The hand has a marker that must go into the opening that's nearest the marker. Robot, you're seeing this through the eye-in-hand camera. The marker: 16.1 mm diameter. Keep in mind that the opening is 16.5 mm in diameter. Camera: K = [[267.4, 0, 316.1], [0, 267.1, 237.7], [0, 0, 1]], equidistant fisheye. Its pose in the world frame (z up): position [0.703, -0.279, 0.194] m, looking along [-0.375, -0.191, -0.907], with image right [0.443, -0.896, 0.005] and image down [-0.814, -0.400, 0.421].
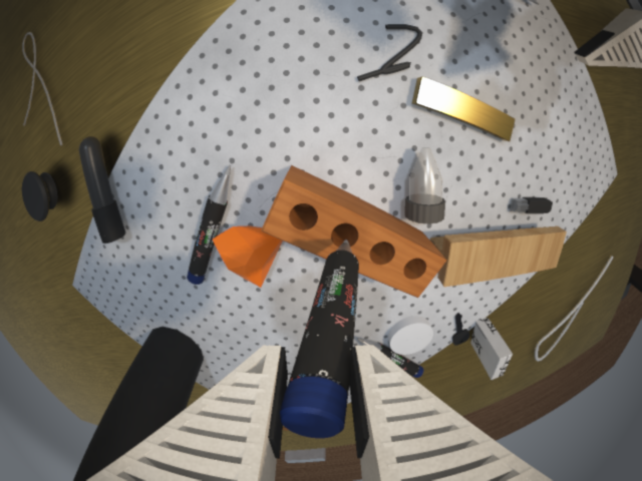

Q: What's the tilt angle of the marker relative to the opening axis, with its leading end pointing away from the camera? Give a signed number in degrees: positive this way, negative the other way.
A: 4

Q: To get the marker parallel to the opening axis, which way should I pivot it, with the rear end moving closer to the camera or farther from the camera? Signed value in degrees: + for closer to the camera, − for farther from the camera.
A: -4

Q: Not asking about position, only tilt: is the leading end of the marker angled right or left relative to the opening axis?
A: Right

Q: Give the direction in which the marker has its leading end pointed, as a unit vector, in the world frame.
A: [0.05, -0.17, -0.98]

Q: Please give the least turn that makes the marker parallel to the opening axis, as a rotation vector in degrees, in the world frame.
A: [10, 3, 0]

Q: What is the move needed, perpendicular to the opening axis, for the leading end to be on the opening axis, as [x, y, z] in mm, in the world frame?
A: [-0.1, -0.1, 0.0]

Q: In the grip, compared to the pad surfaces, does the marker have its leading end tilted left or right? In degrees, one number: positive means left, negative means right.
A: -10

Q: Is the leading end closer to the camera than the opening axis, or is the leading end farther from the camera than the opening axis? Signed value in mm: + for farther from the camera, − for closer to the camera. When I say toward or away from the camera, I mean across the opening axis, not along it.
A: 0
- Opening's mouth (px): (344, 236)
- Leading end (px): (346, 241)
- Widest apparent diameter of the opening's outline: 28 px
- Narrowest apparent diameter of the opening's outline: 25 px
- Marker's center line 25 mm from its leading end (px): (342, 262)
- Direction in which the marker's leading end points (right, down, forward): [0.17, -0.39, 0.90]
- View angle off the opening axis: 25°
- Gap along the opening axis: 7 mm
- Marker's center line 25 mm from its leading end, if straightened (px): (351, 263)
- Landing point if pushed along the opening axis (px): (344, 235)
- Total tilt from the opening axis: 10°
